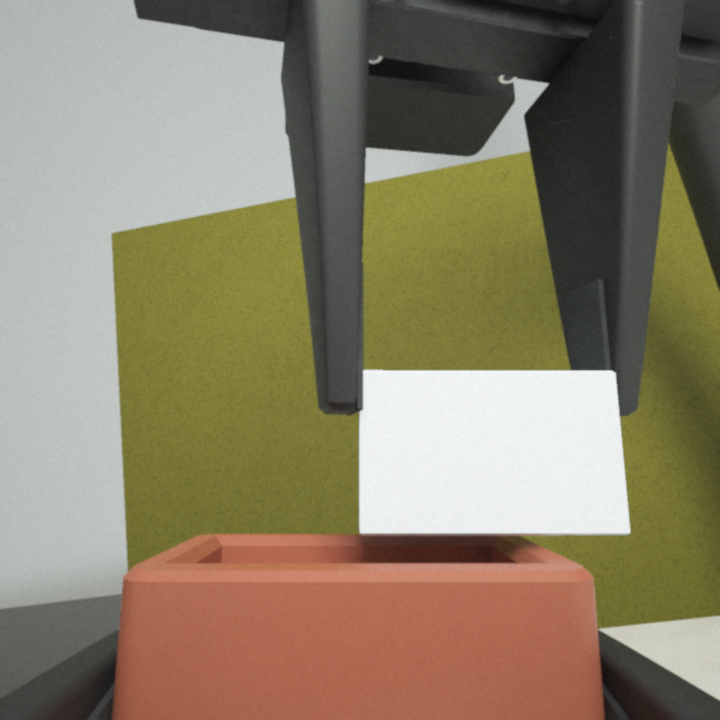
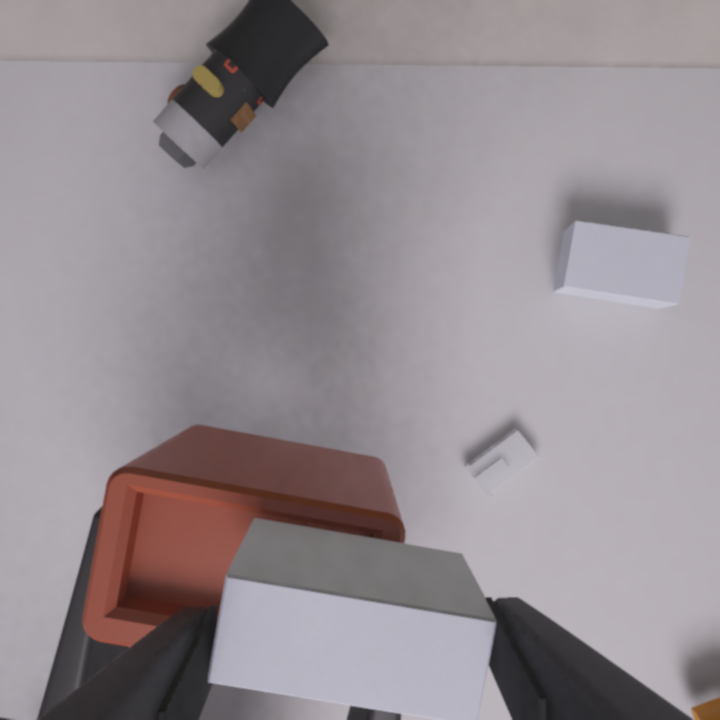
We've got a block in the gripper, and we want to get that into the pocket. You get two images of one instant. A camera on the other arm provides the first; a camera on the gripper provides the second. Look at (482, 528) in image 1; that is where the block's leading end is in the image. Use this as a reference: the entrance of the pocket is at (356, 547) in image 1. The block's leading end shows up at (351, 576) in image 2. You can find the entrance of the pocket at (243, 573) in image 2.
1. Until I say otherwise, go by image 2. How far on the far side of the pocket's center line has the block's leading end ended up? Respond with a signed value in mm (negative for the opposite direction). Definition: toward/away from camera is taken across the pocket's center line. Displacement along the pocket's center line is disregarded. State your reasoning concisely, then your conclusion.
Image 2: leading end at (351, 576), pocket at (243, 573)
Image 1: leading end at (482, 528), pocket at (356, 547)
Let g be the gap along the axis, d the offset away from image 2's camera, and s the offset to the right in image 2
s ≈ 22.7 mm
In image 2 it looks -7.5 mm out along the axis: 0.43 g + 0.88 d - 0.18 s = -7.5
In image 1 it looks 3.1 mm out along the axis: 0.99 g - 0.15 d = 3.1
Solving: g = 2.4 mm, d = -5.0 mm
Final answer: -5.0
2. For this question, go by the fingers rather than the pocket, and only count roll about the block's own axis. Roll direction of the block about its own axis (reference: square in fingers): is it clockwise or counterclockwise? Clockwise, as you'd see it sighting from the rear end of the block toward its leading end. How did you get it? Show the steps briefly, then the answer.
Across its leading end, its midline runs from (249, 559) to (451, 593)
Square in the fingers, that would run from (247, 579) to (453, 573)
So it's rolled about 11° clockwise
Final answer: clockwise
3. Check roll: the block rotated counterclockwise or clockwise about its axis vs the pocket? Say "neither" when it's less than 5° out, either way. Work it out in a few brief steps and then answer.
Across its leading end, its midline runs from (249, 559) to (451, 593)
Matched to the pocket, that would run from (249, 558) to (451, 594)
So it's rolled about 0°
Final answer: neither
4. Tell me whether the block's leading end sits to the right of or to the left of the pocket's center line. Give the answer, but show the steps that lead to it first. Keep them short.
Leading end at (351, 576), pocket at (243, 573)
Gap along the axis ≈ 2.5 mm
Pushed straight in, it lands at (351, 571)
Its miss has a component of 104.7 px right
Scale that way ≈ 4.62 px/mm
Offset = 104.7 / 4.62 = 22.7 mm
Final answer: right
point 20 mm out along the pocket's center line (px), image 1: (356, 429)
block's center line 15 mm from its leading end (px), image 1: (479, 444)
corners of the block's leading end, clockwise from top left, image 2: (256, 519), (459, 554), (444, 632), (242, 598)
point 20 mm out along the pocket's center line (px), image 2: (222, 622)
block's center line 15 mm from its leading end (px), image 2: (351, 612)
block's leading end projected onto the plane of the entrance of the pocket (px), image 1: (483, 543)
